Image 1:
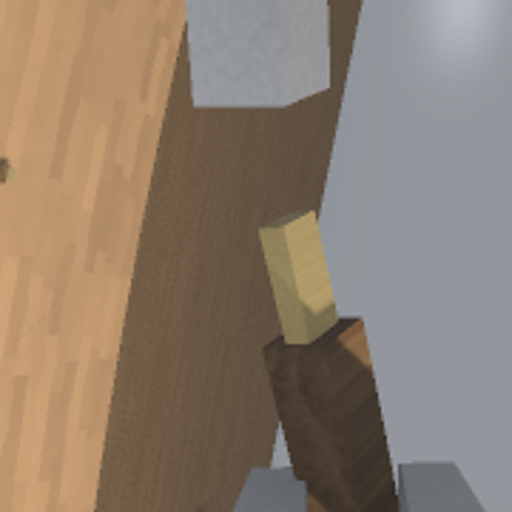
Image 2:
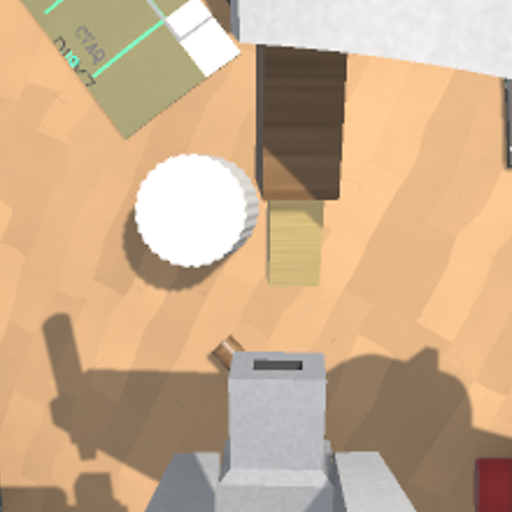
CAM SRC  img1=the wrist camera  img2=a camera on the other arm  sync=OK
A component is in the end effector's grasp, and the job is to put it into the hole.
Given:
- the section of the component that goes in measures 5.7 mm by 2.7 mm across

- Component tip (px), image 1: (286, 219)
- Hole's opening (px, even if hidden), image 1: (264, 95)
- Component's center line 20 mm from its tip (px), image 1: (330, 412)
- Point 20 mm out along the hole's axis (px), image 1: (276, 296)
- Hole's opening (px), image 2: (278, 365)
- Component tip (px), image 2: (292, 281)
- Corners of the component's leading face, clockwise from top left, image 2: (265, 276), (314, 275), (319, 286), (268, 287)
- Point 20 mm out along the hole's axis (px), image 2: (278, 203)
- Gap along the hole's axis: 11.4 mm
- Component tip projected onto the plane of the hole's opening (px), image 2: (291, 372)
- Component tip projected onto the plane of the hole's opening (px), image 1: (280, 98)
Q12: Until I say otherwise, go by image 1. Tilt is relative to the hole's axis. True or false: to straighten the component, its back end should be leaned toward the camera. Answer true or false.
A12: false
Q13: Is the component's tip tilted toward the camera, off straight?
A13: No.
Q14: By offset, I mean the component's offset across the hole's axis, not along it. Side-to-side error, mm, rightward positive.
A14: 1.4 mm
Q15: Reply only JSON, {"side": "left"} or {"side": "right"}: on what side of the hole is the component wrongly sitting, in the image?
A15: {"side": "right"}
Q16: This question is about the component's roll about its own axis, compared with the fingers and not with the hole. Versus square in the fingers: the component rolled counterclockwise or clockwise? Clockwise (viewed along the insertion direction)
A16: Counterclockwise
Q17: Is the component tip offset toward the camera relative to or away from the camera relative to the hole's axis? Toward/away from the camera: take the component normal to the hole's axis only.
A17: Toward
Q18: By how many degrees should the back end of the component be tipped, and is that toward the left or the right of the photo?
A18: 10°, toward the left.
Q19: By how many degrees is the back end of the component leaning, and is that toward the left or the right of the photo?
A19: 10°, toward the right.
